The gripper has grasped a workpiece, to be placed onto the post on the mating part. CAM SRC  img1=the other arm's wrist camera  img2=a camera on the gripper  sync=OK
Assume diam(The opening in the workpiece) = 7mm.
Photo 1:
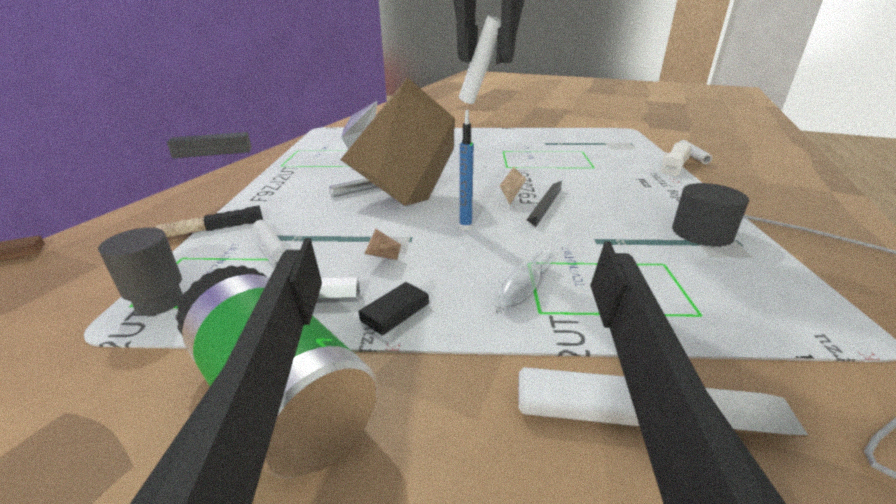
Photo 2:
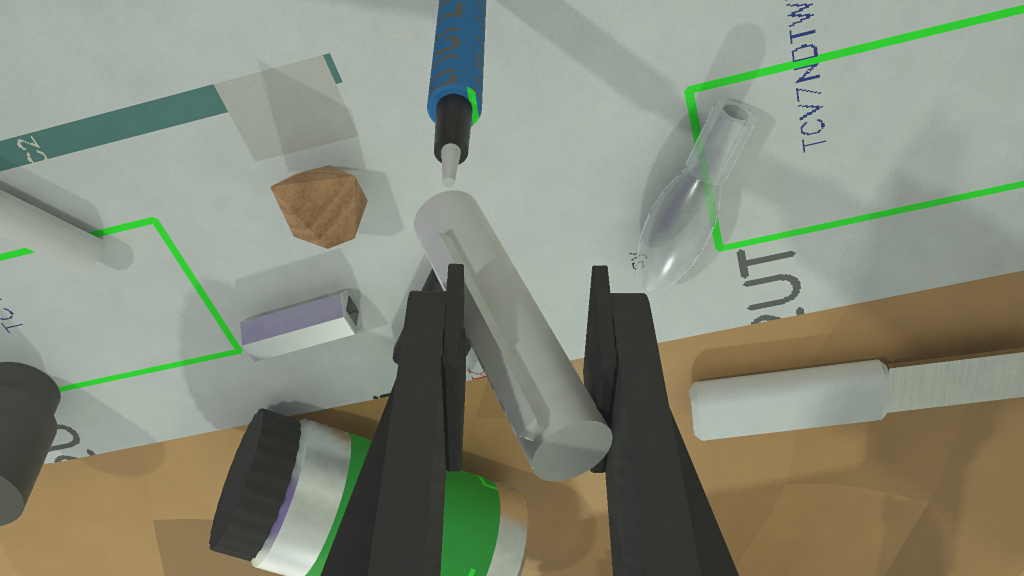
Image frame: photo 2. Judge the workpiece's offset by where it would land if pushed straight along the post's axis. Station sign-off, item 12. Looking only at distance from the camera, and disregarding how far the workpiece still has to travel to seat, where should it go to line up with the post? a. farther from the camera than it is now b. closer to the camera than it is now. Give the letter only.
b
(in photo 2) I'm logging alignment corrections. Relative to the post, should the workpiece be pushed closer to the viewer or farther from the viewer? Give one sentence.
It should be pushed closer to the viewer.
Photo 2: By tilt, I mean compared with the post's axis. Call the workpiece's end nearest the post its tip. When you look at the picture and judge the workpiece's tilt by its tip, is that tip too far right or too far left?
The tip is too far left.
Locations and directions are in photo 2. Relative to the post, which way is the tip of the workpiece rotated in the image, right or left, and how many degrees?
Left, 21 degrees
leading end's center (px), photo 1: [466, 100]
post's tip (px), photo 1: [467, 110]
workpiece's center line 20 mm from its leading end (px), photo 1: [477, 69]
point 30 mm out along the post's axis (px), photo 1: [467, 60]
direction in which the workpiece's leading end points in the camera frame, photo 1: [-0.33, 0.74, 0.58]
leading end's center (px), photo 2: [446, 218]
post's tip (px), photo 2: [448, 182]
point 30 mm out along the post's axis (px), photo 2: [438, 310]
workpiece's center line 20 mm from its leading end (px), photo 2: [490, 299]
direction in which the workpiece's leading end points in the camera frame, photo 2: [-0.36, -0.63, 0.69]
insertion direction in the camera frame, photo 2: [0.00, -0.66, 0.75]
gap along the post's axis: 6.7 mm
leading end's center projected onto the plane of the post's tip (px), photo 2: [448, 192]
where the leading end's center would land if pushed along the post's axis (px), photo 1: [466, 110]
